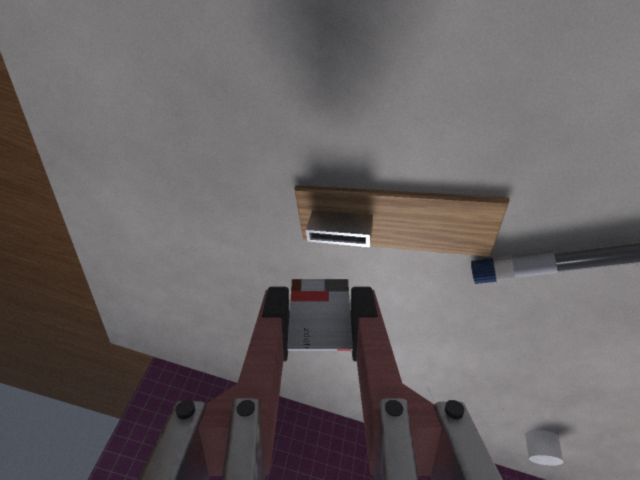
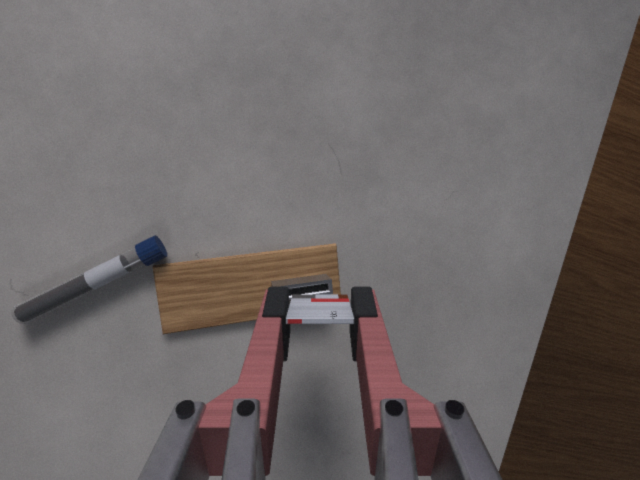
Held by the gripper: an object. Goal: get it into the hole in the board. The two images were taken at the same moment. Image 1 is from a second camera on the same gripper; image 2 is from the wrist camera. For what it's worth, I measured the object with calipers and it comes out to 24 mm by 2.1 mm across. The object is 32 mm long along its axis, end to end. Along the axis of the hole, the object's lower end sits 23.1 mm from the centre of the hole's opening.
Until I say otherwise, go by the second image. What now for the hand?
Tilt the object's rear end 12 deg right, pivoting on its leading end. Twist it 5 deg counterclockwise, as seen from its rear end. Move the object 3.5 mm left and 2.8 mm down in the image. Then guide it straight in.
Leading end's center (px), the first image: (320, 280)
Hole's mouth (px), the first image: (337, 238)
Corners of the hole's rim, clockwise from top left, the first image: (310, 233), (365, 238), (365, 243), (311, 238)
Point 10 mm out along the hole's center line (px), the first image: (333, 254)
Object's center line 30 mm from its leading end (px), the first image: (320, 345)
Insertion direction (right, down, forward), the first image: [0.20, -0.72, 0.67]
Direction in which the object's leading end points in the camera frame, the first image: [0.00, -0.73, 0.69]
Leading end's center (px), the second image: (319, 296)
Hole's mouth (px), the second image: (303, 290)
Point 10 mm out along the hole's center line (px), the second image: (307, 295)
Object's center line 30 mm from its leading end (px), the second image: (319, 319)
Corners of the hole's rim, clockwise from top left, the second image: (277, 290), (328, 283), (328, 290), (278, 297)
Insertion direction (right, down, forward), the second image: [-0.20, -0.11, 0.97]
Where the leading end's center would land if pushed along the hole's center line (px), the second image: (310, 284)
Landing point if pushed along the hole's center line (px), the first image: (329, 241)
